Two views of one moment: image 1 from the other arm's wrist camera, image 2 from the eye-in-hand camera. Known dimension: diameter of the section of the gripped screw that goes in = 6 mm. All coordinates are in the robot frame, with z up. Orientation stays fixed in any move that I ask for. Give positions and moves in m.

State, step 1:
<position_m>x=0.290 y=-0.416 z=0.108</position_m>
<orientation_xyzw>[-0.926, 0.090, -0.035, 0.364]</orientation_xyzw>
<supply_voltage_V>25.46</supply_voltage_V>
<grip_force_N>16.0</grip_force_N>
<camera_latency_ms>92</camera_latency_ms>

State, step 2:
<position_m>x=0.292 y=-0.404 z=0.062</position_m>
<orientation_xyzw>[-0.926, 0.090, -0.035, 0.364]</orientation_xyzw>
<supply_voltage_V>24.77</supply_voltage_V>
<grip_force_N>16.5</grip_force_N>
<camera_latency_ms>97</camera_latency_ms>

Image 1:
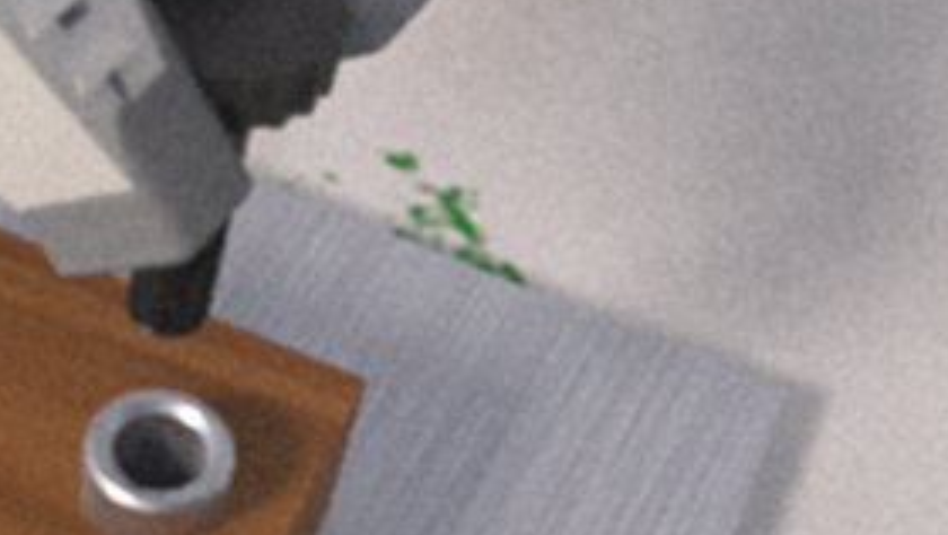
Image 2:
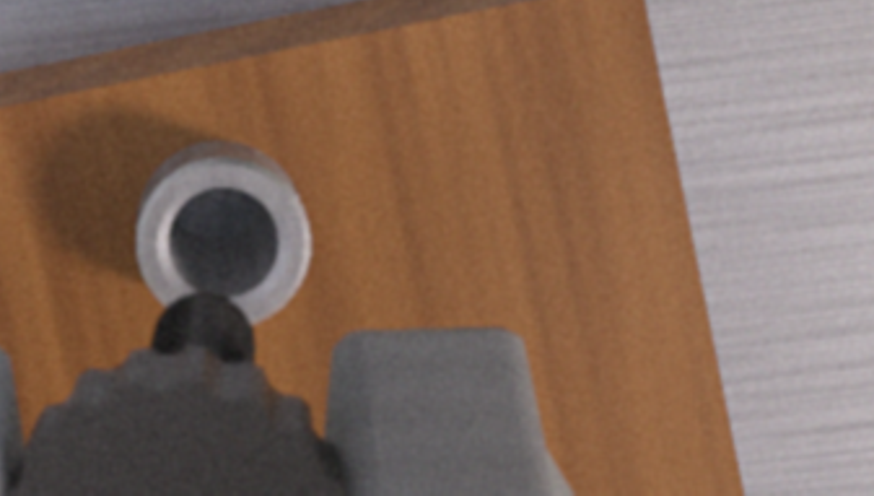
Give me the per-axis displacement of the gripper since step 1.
x=0.002 y=0.012 z=-0.046

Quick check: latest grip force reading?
16.5 N
